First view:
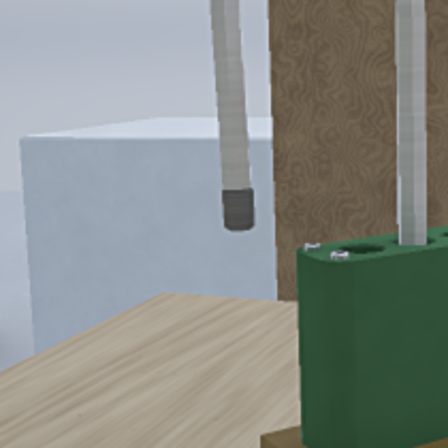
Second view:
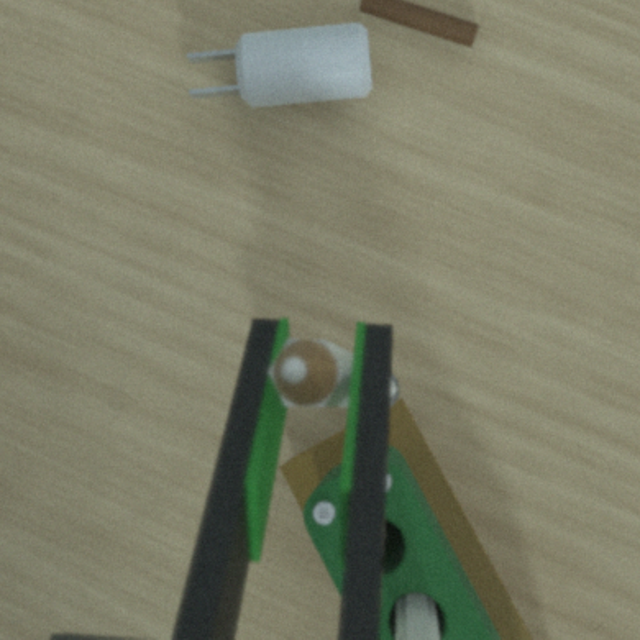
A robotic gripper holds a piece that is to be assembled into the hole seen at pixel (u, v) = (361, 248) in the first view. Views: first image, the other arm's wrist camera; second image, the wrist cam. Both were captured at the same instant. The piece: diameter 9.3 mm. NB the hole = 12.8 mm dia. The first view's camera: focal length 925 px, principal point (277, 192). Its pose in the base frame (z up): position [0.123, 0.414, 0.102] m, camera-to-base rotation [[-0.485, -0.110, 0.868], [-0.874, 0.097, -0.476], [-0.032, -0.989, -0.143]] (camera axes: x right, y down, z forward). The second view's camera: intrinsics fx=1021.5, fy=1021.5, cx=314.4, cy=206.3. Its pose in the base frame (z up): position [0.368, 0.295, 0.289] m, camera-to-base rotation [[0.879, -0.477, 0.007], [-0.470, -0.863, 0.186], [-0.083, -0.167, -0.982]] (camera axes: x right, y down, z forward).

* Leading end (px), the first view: (239, 228)
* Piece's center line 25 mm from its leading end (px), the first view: (234, 144)
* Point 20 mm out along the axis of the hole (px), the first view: (360, 181)
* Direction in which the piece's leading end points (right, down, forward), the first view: [0.06, 0.98, 0.20]
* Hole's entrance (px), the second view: (377, 546)
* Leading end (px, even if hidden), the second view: (379, 389)
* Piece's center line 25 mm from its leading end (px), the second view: (370, 386)
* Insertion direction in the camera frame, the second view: [0.08, 0.17, 0.98]
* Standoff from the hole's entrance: 0.0070 m
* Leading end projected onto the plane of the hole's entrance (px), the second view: (380, 388)
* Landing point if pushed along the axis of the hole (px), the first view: (240, 251)

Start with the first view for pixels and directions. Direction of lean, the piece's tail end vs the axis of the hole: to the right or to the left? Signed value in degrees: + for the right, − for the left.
-1.3

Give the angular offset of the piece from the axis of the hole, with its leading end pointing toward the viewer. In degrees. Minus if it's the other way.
-3.5

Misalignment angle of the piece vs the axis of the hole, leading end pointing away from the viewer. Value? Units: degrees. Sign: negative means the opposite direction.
3.5
